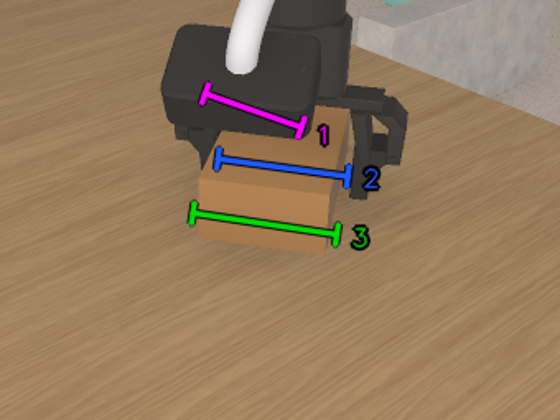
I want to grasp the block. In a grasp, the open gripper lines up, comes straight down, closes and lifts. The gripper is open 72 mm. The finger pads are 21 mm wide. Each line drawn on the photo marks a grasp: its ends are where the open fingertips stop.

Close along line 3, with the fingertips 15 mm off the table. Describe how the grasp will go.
It's held firmly, and lifts cleanly.
